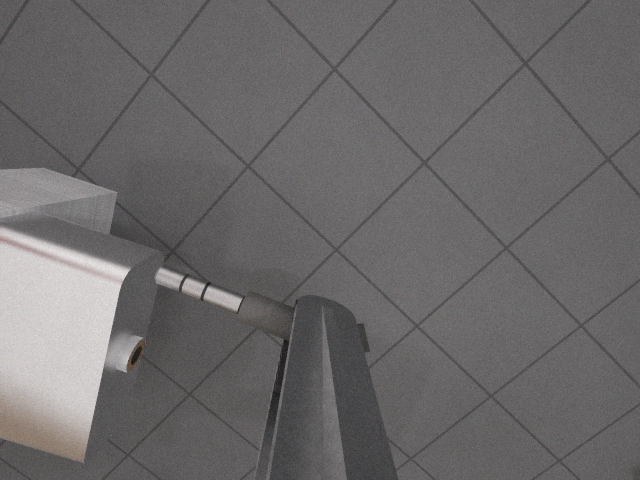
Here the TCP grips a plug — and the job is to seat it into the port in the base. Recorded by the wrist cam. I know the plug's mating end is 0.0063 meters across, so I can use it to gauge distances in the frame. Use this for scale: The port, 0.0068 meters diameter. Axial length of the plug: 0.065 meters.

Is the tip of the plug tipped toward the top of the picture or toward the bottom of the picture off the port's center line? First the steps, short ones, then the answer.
Tip at (158, 273)
30 mm back along its center line: (244, 305)
If it were straight, that would be at (246, 301)
The difference has a component of 5.4 px toward the bottom of the picture
At about 3.14 px/mm, that's 5.4 / 3.14 = 1.7 mm
Its back end leans asin(1.7 / 30) = 3° that way, so its tip points toward the top of the picture
Final answer: Up
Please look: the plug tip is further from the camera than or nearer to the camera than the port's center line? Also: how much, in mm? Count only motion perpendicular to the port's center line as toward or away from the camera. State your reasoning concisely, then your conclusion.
Tip at (158, 273), port at (136, 355)
Gap along the axis ≈ 1.3 mm
Pushed straight in, it lands at (154, 272)
Its miss has a component of 18.3 px nearer to the camera
Scale that way ≈ 1.0 px/mm
Offset = 18.3 / 1.0 = 18.3 mm
Final answer: Nearer, 18.3 mm
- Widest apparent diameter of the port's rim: 22 px
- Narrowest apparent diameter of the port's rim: 6 px
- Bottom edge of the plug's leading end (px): (155, 279)
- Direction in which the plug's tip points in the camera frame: [-0.94, -0.35, 0.04]
